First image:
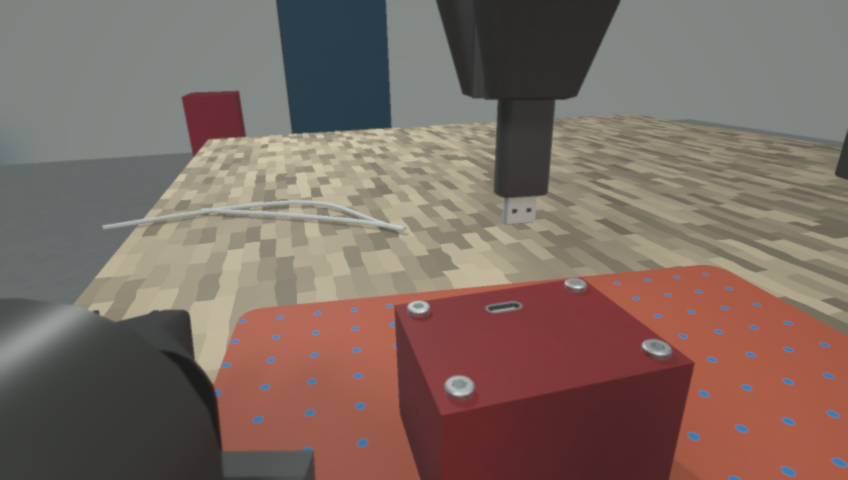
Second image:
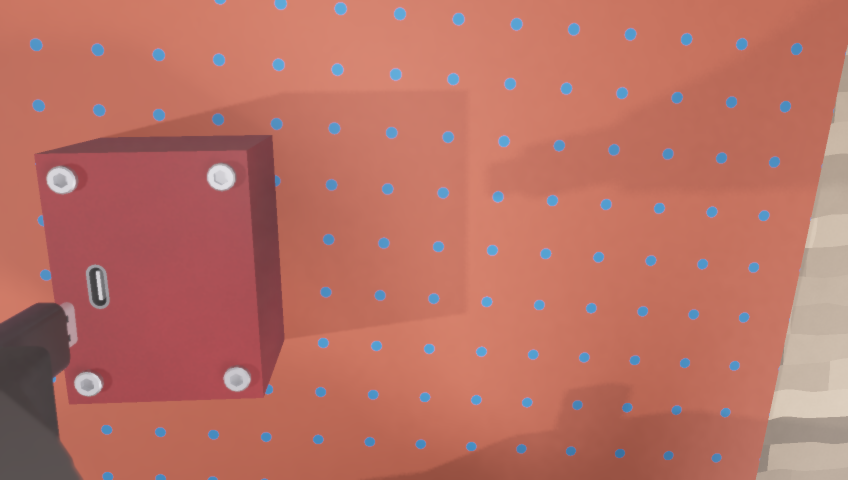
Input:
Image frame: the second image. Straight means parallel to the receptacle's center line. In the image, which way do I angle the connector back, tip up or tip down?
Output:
Tip up
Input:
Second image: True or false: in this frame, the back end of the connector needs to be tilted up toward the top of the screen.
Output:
False
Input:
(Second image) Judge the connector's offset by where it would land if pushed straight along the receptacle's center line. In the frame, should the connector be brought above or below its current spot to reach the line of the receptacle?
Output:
Below
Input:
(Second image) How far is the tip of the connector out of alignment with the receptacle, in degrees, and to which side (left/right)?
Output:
2 degrees, right
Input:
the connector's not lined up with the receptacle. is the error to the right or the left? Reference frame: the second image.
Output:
to the right
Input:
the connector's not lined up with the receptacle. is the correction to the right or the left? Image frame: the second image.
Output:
to the left
